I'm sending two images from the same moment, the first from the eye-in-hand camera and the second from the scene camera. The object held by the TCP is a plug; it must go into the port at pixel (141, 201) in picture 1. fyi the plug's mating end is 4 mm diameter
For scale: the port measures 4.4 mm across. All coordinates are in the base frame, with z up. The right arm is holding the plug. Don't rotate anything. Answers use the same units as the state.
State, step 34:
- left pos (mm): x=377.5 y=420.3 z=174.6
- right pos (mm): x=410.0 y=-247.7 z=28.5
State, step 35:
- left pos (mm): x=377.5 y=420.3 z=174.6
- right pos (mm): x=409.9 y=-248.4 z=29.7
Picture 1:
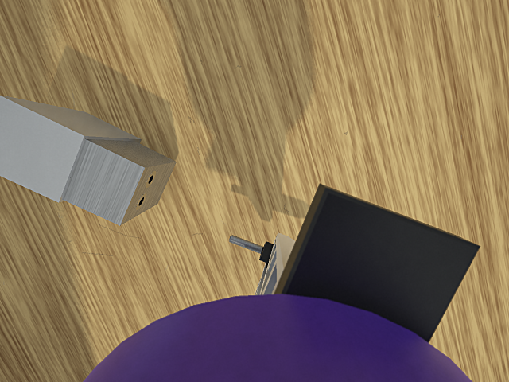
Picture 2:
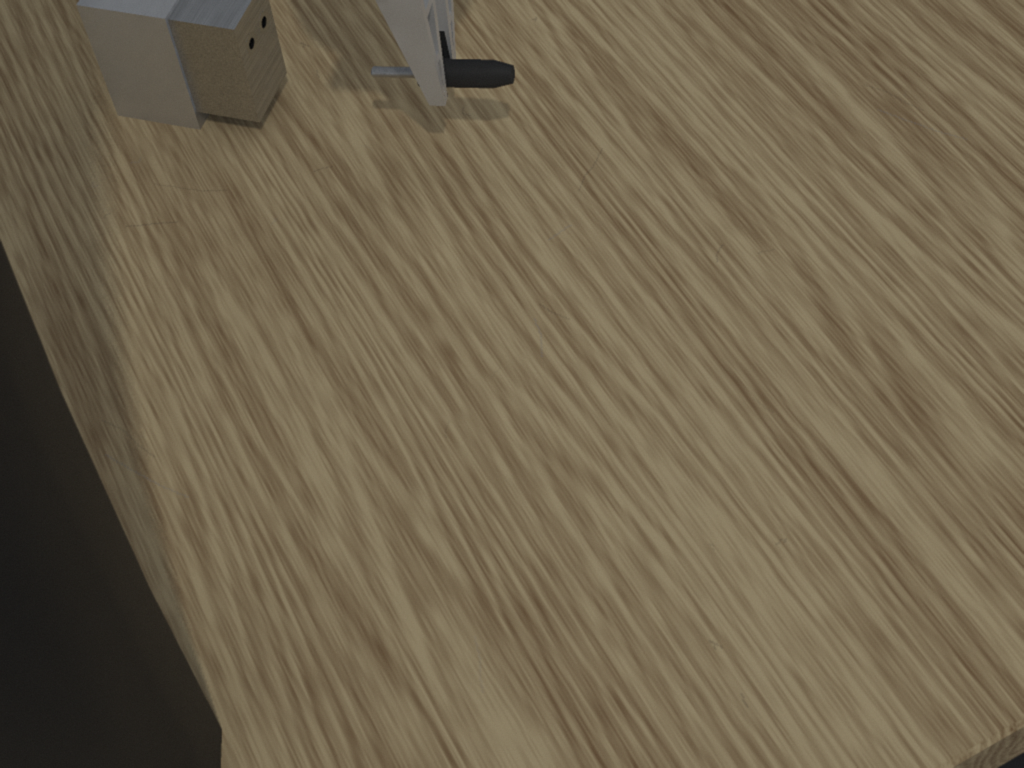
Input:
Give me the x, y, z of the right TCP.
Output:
x=409.9 y=-248.4 z=29.7
